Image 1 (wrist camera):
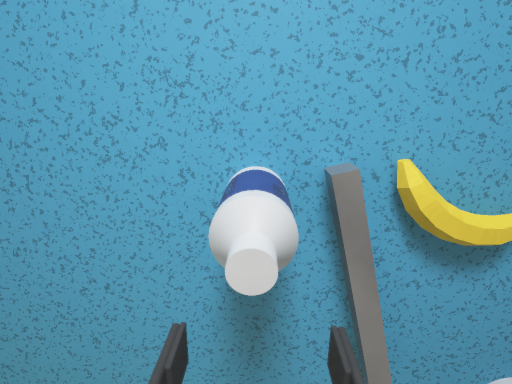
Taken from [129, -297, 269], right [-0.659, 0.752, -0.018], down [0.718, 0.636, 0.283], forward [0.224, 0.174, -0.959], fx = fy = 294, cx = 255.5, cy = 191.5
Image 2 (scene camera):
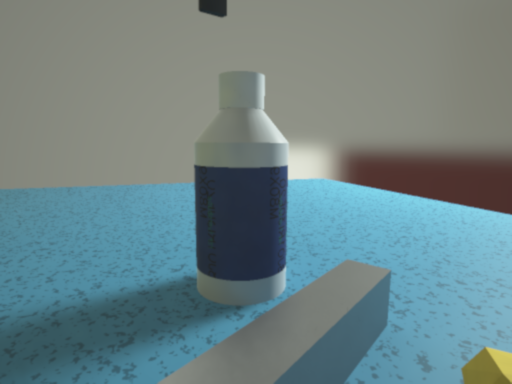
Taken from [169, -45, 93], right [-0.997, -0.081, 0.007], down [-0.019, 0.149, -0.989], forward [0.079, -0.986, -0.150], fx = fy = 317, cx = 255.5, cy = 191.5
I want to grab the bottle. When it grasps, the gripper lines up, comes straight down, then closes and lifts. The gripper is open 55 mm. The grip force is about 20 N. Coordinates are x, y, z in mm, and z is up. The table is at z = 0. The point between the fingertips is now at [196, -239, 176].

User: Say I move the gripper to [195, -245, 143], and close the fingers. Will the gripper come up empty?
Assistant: Yes.

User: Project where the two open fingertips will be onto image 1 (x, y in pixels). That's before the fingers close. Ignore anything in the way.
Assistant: [194, 283] and [306, 285]

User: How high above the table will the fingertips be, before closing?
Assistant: 143 mm

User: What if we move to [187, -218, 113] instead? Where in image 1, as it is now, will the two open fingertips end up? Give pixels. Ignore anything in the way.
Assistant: [249, 269] and [341, 271]

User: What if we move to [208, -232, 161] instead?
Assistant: [191, 340] and [312, 343]

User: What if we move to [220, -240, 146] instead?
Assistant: [170, 323] and [280, 325]

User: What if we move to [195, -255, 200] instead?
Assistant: [128, 372] and [311, 377]
